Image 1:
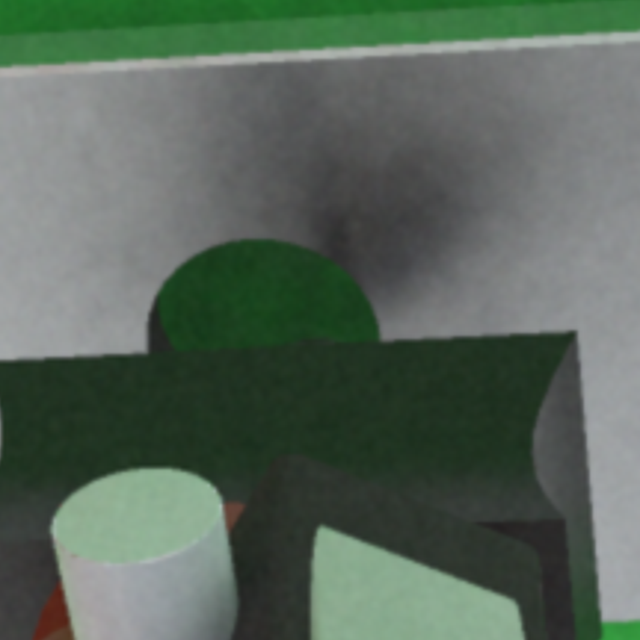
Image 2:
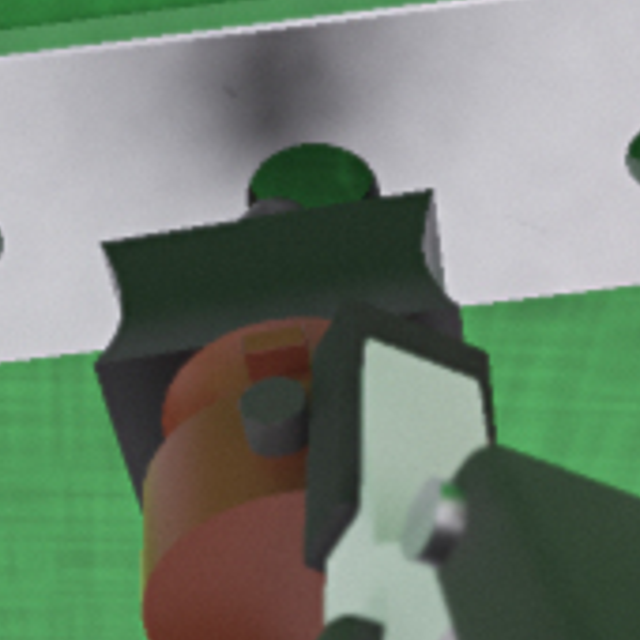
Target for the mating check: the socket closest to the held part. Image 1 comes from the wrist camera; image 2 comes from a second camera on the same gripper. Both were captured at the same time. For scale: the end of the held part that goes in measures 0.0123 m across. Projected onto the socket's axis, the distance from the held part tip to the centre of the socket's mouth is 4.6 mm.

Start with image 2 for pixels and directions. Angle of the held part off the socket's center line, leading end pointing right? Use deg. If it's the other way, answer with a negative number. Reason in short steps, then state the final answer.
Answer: Leading end at [276, 224]
50 mm back along its center line: [312, 605]
If it were straight, that would be at [296, 622]
The difference has a component of 17.0 px right
At about 12.75 px/mm, that's 17.0 / 12.75 = 1.3 mm
Its tail end leans asin(1.3 / 50) = 1° that way, so its leading end points left
Final answer: -1

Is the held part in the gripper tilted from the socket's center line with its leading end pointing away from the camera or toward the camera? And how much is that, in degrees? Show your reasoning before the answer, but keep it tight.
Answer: Leading end at [276, 224]
50 mm back along its center line: [312, 605]
If it were straight, that would be at [296, 622]
The difference has a component of 14.8 px toward the camera
At about 7.74 px/mm, that's 14.8 / 7.74 = 1.9 mm
Its tail end leans asin(1.9 / 50) = 2° that way, so its leading end points away from the camera
Final answer: away, 2°
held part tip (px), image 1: [324, 388]
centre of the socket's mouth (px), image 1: [263, 344]
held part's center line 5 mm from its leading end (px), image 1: [314, 435]
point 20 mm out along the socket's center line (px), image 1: [226, 525]
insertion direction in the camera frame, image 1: [0.08, -0.54, 0.84]
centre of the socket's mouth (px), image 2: [313, 197]
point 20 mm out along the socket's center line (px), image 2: [323, 325]
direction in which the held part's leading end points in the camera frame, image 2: [-0.10, -0.65, 0.75]
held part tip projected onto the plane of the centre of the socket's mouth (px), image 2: [275, 197]
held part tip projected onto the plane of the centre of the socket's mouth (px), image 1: [330, 350]

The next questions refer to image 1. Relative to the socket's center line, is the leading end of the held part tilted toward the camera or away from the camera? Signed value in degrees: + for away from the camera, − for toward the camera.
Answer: -2

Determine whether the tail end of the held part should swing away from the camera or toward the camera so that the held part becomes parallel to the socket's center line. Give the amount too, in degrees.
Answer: toward, 2°
